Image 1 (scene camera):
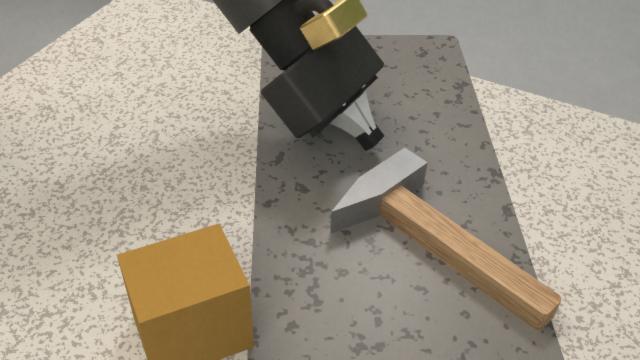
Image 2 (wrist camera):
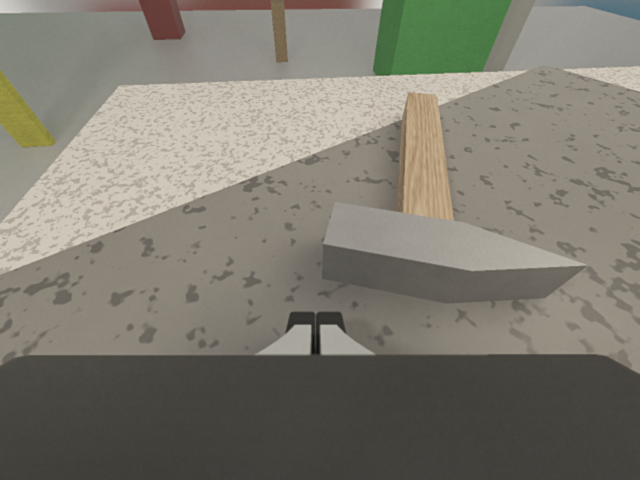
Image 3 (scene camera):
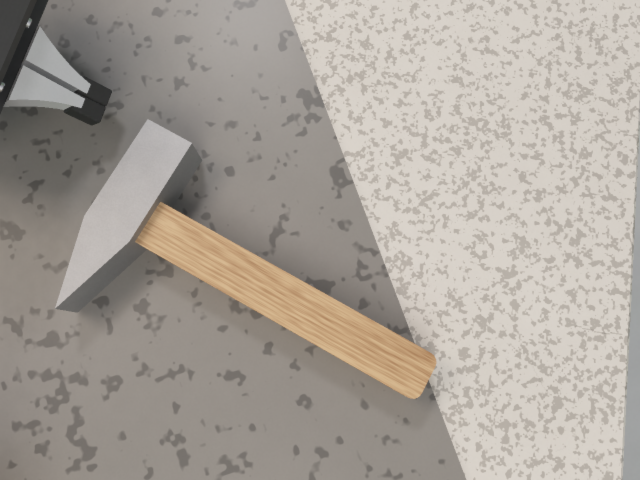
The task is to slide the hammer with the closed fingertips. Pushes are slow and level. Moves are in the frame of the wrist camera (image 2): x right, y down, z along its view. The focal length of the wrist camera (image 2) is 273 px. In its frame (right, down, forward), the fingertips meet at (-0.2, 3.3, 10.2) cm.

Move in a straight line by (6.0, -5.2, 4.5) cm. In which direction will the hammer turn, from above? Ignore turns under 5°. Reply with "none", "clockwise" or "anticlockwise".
clockwise

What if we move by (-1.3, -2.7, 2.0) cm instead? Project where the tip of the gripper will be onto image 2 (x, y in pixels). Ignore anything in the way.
(286, 253)

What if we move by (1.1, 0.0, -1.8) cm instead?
(349, 347)

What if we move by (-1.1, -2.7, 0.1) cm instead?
(286, 256)
